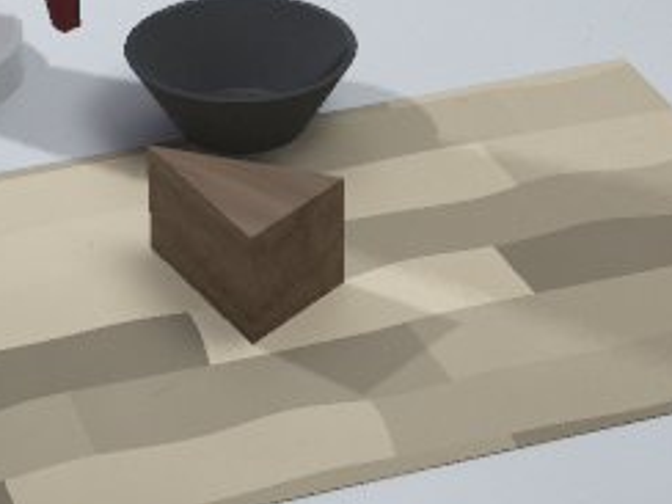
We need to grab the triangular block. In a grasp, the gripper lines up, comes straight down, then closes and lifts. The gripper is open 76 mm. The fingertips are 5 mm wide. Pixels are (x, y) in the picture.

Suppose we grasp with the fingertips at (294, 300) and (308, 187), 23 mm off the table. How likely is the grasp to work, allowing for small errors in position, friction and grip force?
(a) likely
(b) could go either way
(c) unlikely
b
